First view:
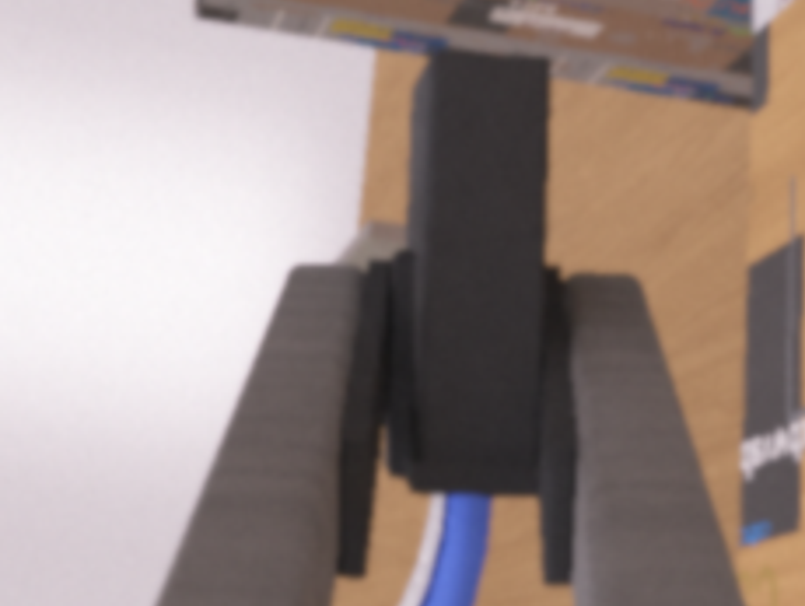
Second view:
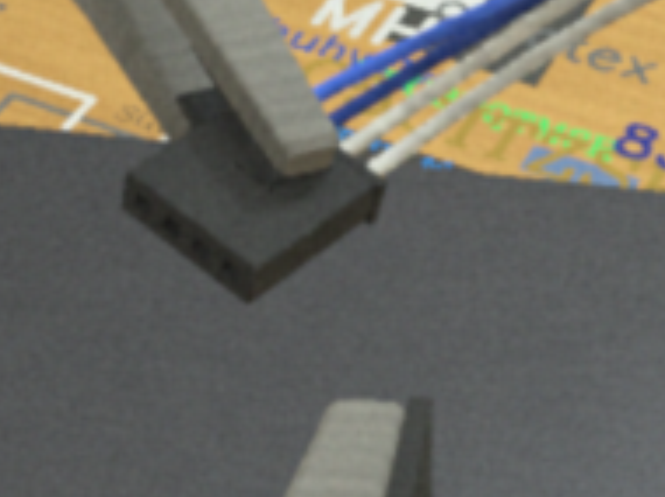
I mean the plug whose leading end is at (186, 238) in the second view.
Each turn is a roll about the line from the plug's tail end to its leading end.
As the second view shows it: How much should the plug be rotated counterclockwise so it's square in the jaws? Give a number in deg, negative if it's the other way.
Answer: -4

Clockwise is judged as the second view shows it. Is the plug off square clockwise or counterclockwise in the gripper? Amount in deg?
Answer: Counterclockwise, 4°

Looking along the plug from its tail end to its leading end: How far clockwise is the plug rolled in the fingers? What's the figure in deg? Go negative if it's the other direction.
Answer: 4

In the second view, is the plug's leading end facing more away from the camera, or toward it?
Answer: Toward

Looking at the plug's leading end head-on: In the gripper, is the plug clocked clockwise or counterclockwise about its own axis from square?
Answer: Counterclockwise
